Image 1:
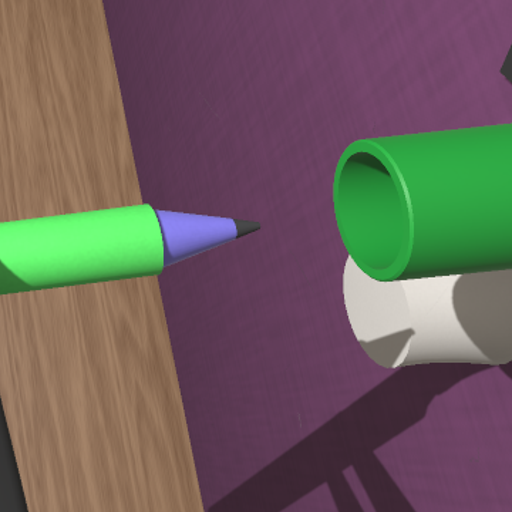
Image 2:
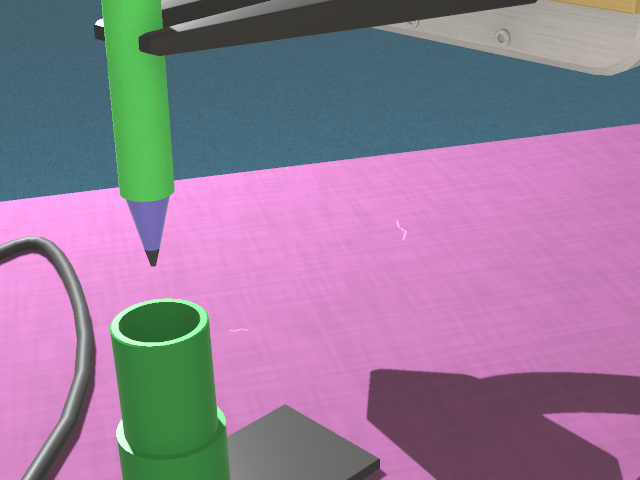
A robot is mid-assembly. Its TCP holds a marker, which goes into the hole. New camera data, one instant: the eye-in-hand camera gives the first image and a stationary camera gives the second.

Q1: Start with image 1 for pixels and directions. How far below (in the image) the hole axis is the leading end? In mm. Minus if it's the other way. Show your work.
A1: Leading end at [259, 225], hole at [368, 210]
Gap along the axis ≈ 17.7 mm
Pushed straight in, it lands at [358, 215]
Its miss has a component of 3.8 px toward the bottom of the picture
Scale that way ≈ 5.7 px/mm
Offset = 3.8 / 5.7 = 0.7 mm
Final answer: +0.7

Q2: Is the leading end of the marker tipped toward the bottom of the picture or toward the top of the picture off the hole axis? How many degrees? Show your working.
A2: Leading end at [259, 225]
30 mm back along its center line: [93, 246]
If it were straight, that would be at [92, 243]
The difference has a component of 3.7 px toward the bottom of the picture
At about 5.57 px/mm, that's 3.7 / 5.57 = 0.7 mm
Its rear end leans asin(0.7 / 30) = 1° that way, so its leading end points toward the top of the picture
Final answer: 1° up

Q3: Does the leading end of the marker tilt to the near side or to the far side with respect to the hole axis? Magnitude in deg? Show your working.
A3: If it were straight, the marker would be seen about 69° from end-on
It's seen about 68° from end-on
Its rear end leans 69 - 68 = 1° to the near side, so its leading end points to the far side
Final answer: 1° to the far side

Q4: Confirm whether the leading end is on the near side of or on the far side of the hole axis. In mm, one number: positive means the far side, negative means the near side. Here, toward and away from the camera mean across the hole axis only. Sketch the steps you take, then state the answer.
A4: Image 1: leading end at [259, 225], hole at [368, 210]
Image 2: leading end at [153, 265], hole at [159, 321]
Let g be the gap along the axis, d the offset away from image 1's camera, and s the offset downward in image 1
s ≈ 0.7 mm
In image 1 it looks 17.4 mm out along the axis: 0.89 g + 0.46 d = 17.4
In image 2 it looks 13.7 mm out along the axis: 0.87 g - 0.48 d - 0.08 s = 13.7
Solving: g = 17.7 mm, d = 3.5 mm
Final answer: +3.5
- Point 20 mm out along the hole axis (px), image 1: [253, 222]
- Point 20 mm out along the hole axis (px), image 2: [151, 250]
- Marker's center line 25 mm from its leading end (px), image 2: [145, 169]
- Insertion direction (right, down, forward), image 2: [0.03, 0.90, 0.43]
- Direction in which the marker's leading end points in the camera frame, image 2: [0.01, 0.91, 0.41]
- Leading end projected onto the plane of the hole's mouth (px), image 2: [160, 328]
